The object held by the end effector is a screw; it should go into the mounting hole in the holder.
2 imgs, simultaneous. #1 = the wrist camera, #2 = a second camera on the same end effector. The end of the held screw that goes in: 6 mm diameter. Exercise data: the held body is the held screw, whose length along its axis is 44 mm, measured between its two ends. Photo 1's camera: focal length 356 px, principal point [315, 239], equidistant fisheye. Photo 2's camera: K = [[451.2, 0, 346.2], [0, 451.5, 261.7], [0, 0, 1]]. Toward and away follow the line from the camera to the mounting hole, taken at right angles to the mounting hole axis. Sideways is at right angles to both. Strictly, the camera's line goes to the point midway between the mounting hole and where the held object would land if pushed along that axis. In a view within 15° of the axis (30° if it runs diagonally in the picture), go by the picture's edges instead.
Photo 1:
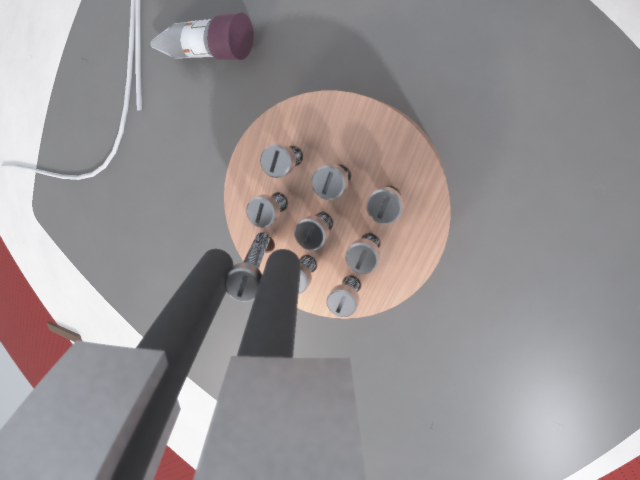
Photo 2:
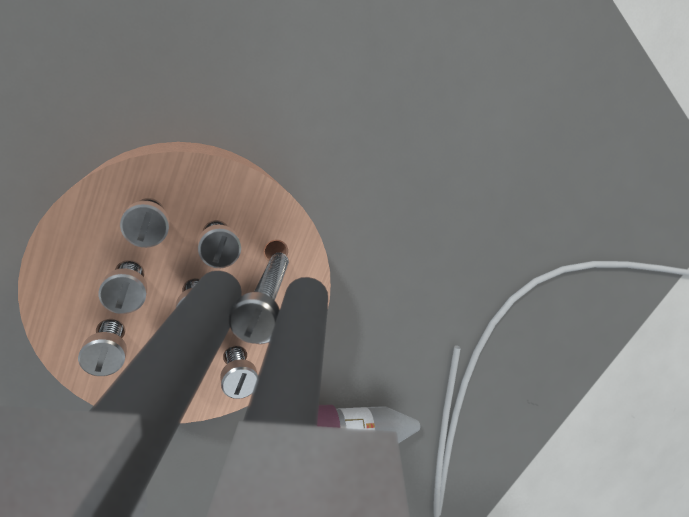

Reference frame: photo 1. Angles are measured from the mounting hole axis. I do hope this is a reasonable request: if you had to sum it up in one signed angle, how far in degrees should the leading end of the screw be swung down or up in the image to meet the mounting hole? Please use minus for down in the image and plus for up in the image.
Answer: -11°
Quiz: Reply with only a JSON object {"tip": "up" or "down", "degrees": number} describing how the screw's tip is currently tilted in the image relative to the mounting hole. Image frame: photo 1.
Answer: {"tip": "up", "degrees": 11}
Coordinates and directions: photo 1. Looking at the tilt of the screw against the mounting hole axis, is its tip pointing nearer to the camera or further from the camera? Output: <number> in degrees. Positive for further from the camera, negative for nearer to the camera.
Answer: 15
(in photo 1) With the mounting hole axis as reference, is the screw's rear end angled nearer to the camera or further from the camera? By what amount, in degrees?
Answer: 15° nearer
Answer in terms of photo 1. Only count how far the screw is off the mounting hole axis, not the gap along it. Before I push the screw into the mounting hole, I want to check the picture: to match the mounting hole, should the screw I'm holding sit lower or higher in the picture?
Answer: lower
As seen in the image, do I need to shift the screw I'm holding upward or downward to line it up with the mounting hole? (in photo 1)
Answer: downward
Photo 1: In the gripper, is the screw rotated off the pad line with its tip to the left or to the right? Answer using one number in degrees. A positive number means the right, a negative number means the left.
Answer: 0
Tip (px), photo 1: [262, 238]
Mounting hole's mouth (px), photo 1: [266, 244]
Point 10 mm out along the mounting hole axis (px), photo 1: [255, 252]
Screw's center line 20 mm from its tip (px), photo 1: [254, 256]
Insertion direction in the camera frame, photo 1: [0.32, -0.32, 0.89]
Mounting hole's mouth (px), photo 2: [276, 251]
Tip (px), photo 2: [279, 260]
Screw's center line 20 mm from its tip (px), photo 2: [269, 283]
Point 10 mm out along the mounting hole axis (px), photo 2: [281, 261]
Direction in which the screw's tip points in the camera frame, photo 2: [0.00, -0.33, 0.94]
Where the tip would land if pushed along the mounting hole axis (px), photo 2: [279, 259]
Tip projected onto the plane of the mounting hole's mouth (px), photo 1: [263, 237]
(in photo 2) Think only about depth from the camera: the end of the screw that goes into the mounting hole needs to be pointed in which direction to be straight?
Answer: Toward the camera
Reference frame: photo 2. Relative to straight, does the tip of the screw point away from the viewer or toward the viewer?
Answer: away
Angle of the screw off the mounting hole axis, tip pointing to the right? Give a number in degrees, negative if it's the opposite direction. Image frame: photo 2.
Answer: 16
